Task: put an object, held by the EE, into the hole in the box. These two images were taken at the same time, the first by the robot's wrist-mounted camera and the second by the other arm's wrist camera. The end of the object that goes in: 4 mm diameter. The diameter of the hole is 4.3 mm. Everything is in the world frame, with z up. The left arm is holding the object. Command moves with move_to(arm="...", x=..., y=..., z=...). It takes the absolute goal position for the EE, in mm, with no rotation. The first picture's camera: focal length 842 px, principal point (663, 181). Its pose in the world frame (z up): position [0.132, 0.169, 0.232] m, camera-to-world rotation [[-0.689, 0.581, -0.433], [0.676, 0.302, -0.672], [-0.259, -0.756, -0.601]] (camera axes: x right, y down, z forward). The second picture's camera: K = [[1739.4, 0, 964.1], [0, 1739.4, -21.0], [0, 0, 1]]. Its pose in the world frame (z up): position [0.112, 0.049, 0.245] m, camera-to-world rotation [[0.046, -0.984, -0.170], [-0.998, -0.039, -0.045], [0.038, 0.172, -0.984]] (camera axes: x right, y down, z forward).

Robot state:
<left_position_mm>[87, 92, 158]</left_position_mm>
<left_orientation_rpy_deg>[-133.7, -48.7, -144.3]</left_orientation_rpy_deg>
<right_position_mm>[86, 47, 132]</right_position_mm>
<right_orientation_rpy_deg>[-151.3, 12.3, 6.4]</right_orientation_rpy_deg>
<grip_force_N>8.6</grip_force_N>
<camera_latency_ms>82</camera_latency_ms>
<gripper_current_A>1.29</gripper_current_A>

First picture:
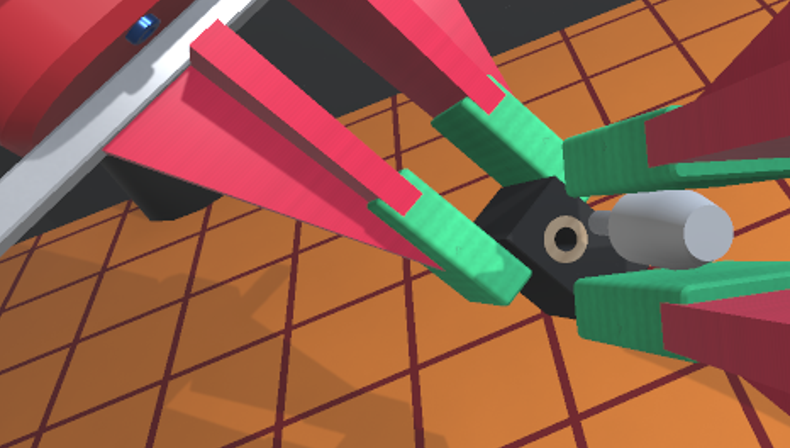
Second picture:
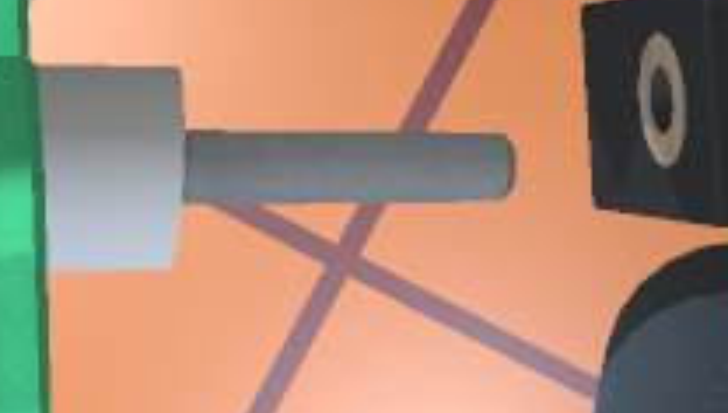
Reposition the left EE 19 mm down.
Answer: move_to(arm="left", x=87, y=92, z=139)
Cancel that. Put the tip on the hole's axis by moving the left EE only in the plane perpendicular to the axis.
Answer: move_to(arm="left", x=90, y=92, z=157)
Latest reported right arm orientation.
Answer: [-151.3, 12.3, 6.4]
